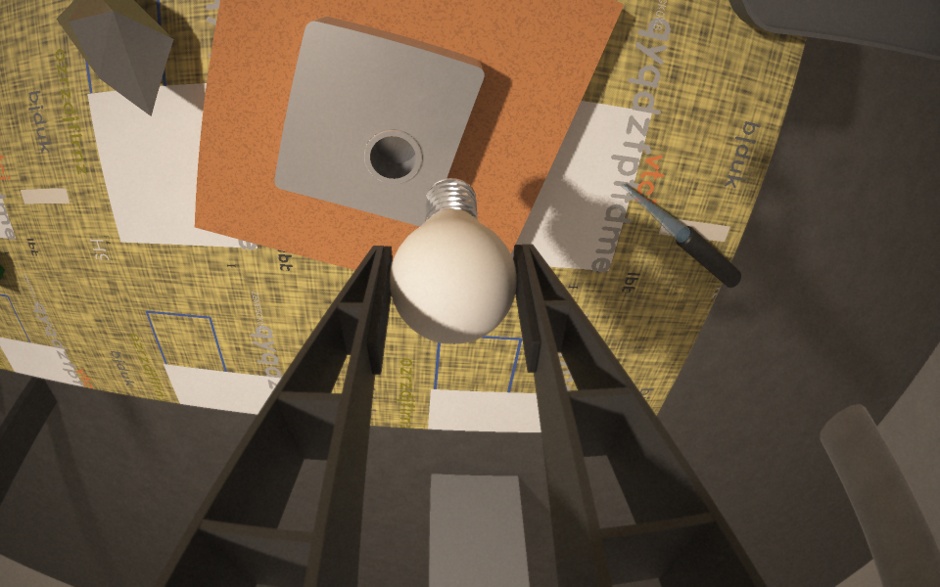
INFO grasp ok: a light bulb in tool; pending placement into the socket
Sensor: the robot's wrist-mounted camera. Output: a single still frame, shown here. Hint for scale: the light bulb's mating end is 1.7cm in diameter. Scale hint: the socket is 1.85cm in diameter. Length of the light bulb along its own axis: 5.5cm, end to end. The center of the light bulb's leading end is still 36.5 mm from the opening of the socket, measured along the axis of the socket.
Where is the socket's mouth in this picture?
[392, 157]
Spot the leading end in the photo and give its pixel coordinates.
[450, 197]
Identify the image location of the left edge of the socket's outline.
[370, 155]
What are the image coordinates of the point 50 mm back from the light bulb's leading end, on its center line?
[454, 314]
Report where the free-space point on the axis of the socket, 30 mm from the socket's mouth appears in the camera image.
[383, 189]
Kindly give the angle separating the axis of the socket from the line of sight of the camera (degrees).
22°
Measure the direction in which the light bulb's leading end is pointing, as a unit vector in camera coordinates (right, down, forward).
[-0.03, -0.74, 0.67]
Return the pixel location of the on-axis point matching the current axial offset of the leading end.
[381, 197]
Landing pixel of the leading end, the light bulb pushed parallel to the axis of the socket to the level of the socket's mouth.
[450, 157]
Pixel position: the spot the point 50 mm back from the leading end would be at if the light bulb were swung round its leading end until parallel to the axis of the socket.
[451, 285]
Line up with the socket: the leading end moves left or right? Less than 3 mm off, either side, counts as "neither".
Left
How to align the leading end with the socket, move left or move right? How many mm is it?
Left, 23 mm
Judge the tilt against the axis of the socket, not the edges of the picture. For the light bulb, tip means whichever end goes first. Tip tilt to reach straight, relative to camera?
11° away from the camera.
